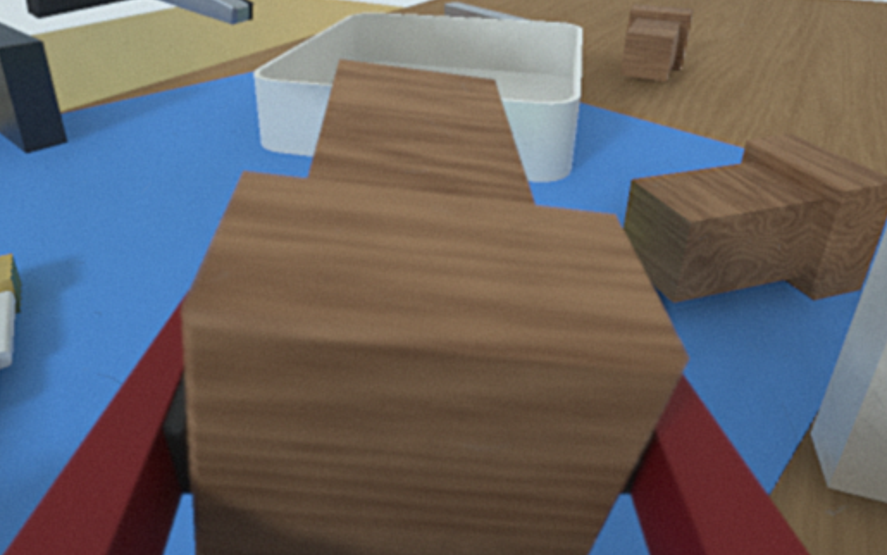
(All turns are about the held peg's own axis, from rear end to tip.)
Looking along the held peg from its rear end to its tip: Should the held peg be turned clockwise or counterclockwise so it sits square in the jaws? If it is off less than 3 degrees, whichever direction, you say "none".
Counterclockwise
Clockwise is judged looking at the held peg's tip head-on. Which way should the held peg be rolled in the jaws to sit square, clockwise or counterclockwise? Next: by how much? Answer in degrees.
Clockwise, 8 degrees
